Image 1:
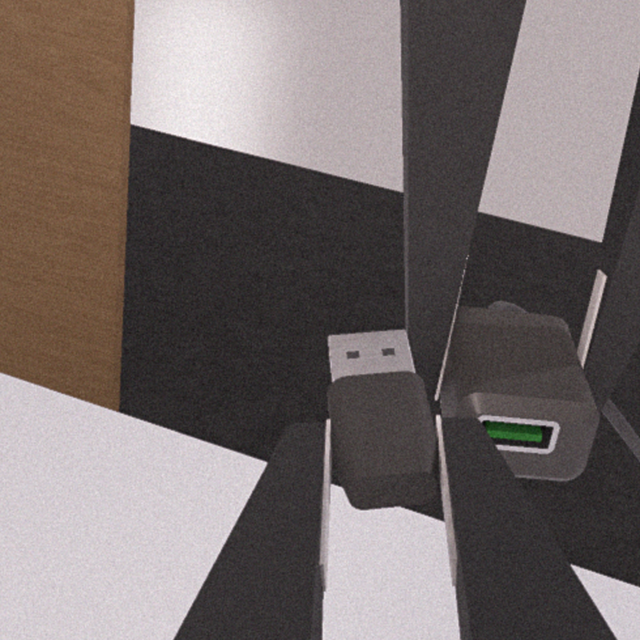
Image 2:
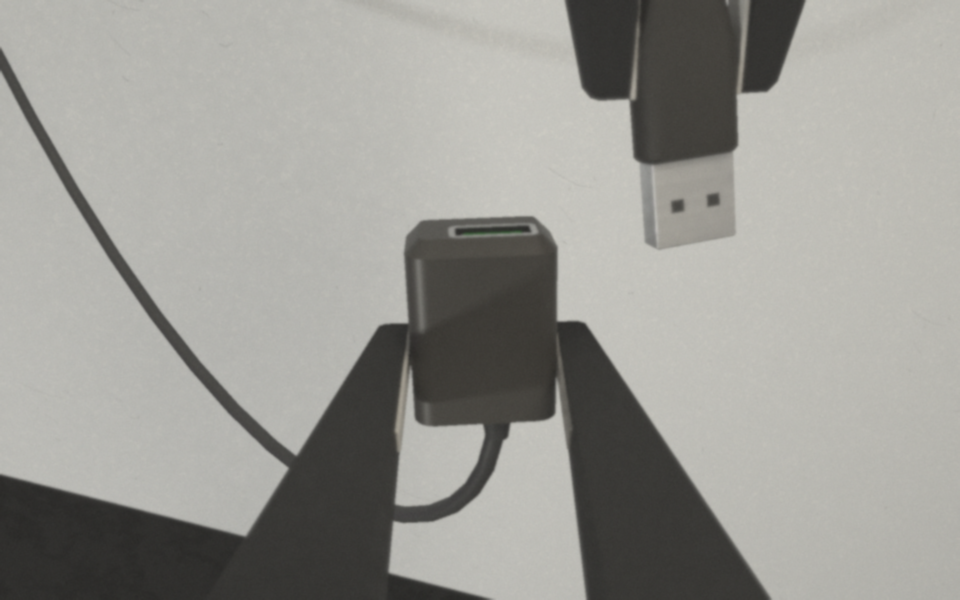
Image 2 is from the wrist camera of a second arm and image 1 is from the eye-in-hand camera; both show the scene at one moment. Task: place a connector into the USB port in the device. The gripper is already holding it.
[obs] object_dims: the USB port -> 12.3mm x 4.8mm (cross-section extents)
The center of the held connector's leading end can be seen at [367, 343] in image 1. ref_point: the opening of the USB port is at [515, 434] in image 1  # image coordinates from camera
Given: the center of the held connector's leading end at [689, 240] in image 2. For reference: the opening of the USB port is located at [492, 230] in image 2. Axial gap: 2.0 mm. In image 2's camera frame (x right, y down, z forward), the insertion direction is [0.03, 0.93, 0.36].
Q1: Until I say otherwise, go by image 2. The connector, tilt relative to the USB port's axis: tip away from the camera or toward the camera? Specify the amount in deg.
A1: Toward, 3 degrees
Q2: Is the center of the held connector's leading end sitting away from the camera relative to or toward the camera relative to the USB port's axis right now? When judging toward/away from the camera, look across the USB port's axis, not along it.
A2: Toward
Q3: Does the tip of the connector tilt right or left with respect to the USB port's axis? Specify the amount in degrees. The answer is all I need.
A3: Right, 7 degrees
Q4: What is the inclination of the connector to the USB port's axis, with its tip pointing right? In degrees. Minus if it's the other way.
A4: 7
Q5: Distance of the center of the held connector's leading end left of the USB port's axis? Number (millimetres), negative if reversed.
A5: -30
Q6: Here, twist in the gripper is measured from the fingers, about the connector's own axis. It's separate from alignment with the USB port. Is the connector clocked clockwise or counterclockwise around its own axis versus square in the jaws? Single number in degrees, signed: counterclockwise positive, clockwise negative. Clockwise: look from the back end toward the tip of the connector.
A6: 0
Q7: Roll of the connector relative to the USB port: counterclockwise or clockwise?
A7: Counterclockwise
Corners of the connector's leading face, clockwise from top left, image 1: [327, 334], [405, 328], [406, 351], [329, 358]
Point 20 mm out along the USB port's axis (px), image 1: [533, 513]
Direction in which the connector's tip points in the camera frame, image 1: [-0.14, -0.60, 0.78]
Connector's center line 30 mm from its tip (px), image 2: [678, 17]
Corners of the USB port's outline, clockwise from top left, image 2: [454, 228], [529, 225], [532, 233], [454, 236]
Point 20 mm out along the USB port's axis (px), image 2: [490, 103]
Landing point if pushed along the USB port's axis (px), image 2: [688, 253]
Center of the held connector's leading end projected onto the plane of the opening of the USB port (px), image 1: [367, 336]
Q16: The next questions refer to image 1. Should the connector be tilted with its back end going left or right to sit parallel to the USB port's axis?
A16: Left
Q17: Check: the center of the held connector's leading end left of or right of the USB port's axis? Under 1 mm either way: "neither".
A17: Left
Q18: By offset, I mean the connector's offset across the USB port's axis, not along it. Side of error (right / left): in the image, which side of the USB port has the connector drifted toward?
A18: Left
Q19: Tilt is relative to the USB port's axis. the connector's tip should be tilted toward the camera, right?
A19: no
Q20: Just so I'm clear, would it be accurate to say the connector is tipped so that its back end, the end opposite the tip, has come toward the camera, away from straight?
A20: No
